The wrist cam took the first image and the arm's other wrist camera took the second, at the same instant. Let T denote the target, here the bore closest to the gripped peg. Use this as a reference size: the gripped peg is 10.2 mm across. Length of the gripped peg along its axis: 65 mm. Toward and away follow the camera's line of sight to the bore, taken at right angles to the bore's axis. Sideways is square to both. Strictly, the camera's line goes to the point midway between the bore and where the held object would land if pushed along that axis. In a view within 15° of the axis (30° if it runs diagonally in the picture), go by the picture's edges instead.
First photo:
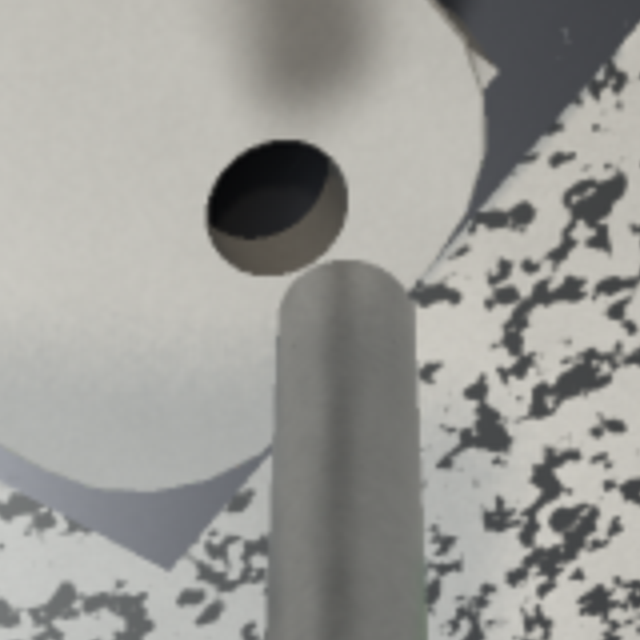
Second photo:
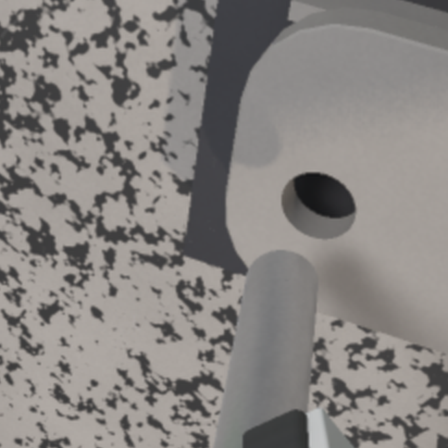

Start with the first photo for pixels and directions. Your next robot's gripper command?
Swing the gripped peg's tail end 14° right and 7° away from the camera, pivoting on its leading end. Move the gripped peg 0.8 mm left and 0.7 mm away from the camera. Then slide it straight in.
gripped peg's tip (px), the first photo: (346, 322)
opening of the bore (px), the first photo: (277, 209)
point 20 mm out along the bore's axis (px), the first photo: (344, 341)
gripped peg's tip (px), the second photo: (282, 282)
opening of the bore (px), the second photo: (318, 206)
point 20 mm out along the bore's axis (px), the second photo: (278, 280)
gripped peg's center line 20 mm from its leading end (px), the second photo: (271, 356)
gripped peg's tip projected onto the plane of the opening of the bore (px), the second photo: (319, 212)
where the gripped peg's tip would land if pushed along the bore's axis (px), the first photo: (282, 197)
